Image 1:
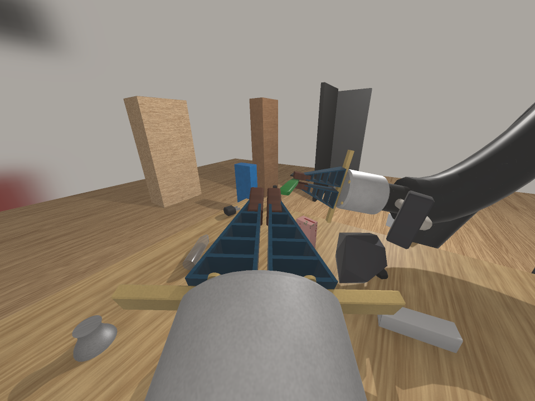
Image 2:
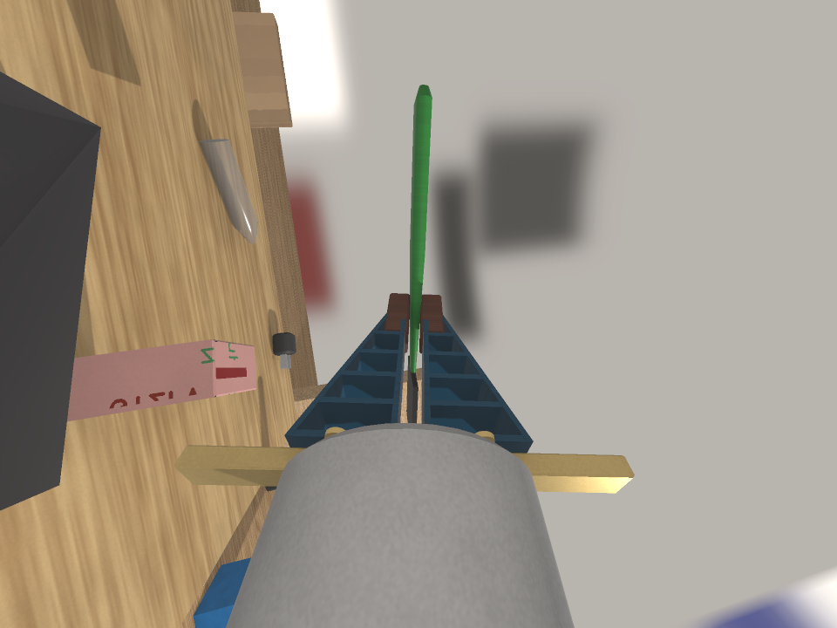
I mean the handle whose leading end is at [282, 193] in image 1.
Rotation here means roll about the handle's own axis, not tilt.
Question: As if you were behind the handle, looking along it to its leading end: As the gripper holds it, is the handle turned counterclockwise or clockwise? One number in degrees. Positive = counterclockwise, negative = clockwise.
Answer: -7
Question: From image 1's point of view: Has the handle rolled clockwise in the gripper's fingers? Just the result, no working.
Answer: no
